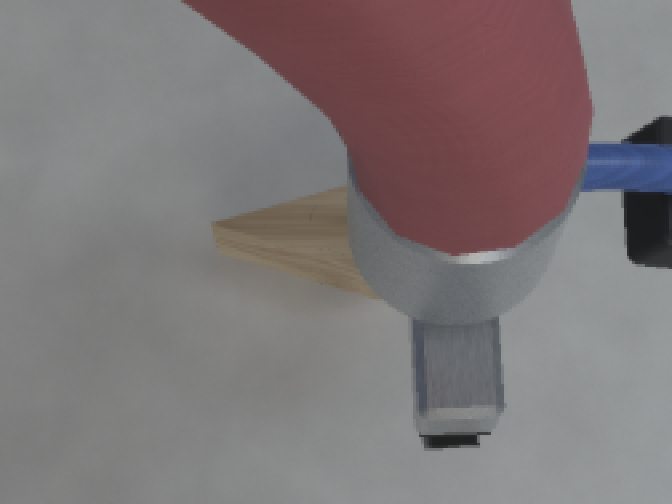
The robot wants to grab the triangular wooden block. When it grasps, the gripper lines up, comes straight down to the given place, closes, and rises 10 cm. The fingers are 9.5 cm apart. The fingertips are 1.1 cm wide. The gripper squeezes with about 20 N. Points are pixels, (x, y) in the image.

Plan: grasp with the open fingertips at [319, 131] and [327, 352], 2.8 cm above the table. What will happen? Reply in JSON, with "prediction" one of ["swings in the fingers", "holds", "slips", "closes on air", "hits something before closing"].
{"prediction": "holds"}
